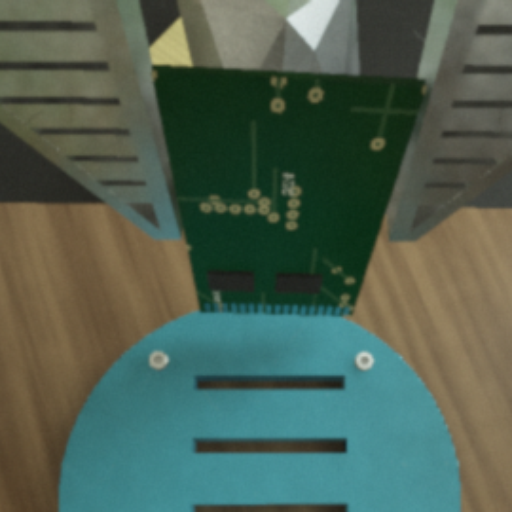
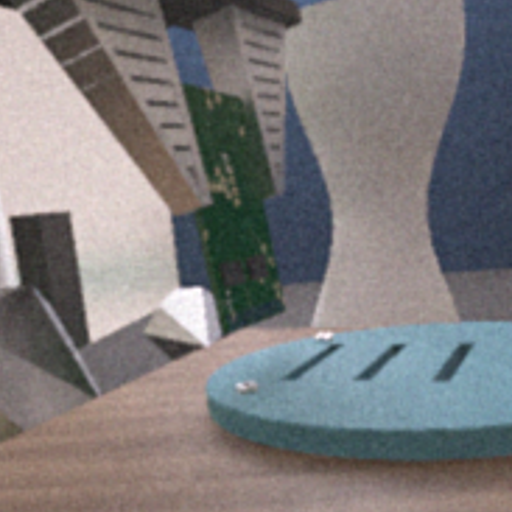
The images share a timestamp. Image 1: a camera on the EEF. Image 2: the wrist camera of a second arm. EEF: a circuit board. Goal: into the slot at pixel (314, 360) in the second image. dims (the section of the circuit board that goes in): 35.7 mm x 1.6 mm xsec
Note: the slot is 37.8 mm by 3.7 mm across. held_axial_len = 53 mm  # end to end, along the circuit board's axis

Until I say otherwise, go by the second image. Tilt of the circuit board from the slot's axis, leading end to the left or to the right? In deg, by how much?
7° right

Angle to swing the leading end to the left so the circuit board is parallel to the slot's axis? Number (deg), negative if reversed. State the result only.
7

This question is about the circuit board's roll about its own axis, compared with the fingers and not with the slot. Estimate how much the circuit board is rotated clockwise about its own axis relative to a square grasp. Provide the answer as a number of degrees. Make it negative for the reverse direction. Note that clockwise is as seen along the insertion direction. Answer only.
0

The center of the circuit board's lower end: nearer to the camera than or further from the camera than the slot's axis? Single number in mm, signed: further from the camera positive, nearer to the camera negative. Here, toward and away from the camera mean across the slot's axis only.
6.8

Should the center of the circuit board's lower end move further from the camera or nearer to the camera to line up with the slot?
nearer

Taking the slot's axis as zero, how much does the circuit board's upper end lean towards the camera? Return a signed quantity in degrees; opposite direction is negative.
-5

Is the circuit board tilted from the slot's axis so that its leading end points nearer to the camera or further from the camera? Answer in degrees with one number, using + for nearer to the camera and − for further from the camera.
5

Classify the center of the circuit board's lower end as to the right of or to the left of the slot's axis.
left

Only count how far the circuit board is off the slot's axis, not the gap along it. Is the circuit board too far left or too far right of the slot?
left

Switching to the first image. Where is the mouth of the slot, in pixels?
[269, 382]

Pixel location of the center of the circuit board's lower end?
[276, 312]

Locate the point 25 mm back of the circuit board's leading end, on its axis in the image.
[281, 234]

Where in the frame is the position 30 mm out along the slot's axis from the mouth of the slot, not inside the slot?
[268, 335]

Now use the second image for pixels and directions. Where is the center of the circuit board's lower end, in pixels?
[256, 323]

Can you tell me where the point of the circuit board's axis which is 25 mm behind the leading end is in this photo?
[233, 216]

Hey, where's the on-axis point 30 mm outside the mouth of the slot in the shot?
[305, 228]

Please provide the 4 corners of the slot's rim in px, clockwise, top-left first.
[278, 380], [331, 344], [345, 344], [294, 380]

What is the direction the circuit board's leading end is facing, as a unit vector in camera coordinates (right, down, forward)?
[0.22, 0.95, 0.21]

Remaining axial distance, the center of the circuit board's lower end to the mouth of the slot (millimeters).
8.9 mm

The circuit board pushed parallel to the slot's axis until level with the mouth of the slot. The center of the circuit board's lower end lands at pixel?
[260, 359]

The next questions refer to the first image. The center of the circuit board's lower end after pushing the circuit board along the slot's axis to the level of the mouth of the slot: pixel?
[276, 327]

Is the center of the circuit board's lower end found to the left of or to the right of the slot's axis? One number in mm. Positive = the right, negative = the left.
1.7

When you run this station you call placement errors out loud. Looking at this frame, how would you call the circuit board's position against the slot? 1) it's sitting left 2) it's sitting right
2
